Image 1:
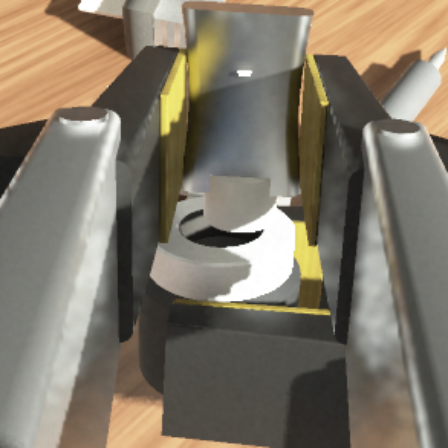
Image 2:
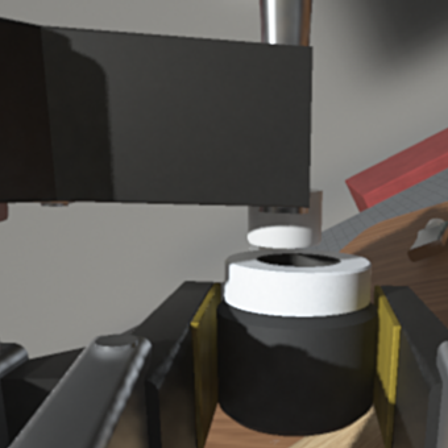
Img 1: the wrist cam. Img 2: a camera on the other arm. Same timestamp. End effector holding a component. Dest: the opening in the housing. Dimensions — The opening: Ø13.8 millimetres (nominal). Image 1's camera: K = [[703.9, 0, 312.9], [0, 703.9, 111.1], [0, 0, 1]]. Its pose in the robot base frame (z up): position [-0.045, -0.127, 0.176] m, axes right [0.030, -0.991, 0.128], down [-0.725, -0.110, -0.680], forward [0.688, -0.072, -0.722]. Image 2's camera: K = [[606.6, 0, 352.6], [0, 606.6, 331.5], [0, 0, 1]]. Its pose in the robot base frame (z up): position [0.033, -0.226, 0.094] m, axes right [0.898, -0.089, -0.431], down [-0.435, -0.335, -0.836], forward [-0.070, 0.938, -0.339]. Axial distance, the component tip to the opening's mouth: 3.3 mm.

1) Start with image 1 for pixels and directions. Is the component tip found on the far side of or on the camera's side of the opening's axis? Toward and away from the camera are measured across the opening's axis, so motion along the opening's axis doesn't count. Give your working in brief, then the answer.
Image 1: tip at [239, 216], opening at [221, 226]
Image 2: tip at [284, 242], opening at [298, 259]
Let g be the gap along the axis, d the offset away from image 1's camera, and s the offset to the right in image 1
s ≈ 2.9 mm
In image 1 it looks 1.7 mm out along the axis: 0.88 g + 0.47 d - 0.01 s = 1.7
In image 2 it looks -2.4 mm across the axis (right is positive): 1.0 d + 0.07 s = -2.4
Solving: g = 3.4 mm, d = -2.6 mm
Final answer: Camera's side
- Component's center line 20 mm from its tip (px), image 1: [244, 102]
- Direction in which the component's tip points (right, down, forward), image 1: [-0.07, 0.95, 0.31]
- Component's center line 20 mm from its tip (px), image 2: [286, 115]
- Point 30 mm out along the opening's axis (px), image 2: [301, 72]
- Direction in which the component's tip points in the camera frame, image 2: [-0.04, 0.96, 0.28]
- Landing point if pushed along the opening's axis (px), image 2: [284, 262]
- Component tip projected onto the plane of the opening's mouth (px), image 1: [239, 233]
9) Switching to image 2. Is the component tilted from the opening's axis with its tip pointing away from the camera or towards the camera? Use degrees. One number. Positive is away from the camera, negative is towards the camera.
0
